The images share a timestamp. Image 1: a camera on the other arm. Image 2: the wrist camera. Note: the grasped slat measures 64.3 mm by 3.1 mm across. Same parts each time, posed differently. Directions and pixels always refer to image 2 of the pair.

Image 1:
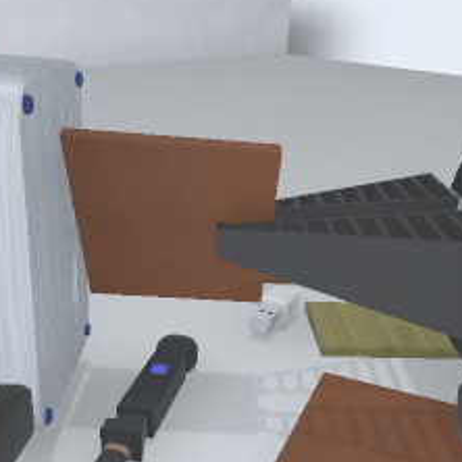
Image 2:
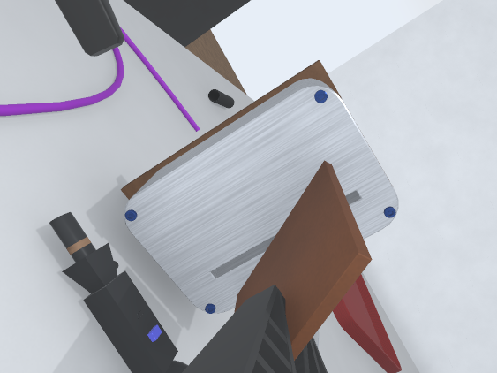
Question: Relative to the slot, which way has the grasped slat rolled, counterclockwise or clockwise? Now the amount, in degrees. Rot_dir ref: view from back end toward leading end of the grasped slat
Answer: counterclockwise, 28°
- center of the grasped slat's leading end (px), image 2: (281, 233)
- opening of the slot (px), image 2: (282, 237)
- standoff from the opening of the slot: 2 mm

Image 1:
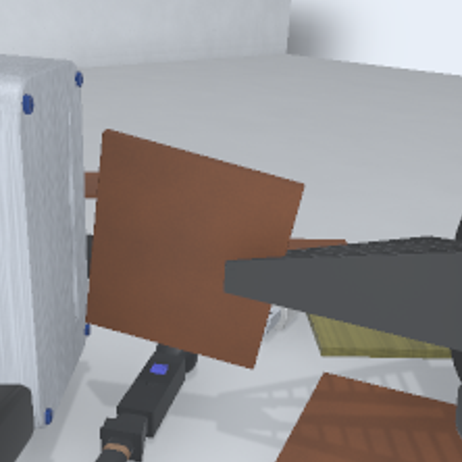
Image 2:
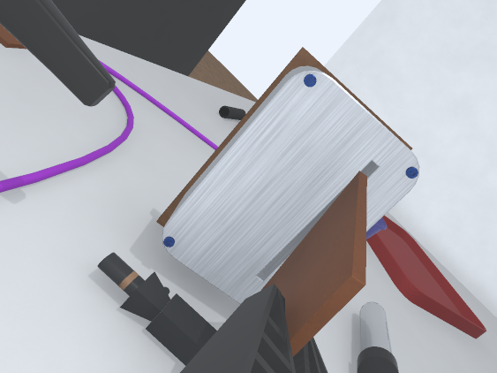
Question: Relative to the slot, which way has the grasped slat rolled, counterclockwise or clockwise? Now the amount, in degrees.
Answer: counterclockwise, 8°
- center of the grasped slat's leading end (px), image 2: (309, 238)
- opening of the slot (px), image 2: (314, 224)
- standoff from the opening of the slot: 6 mm
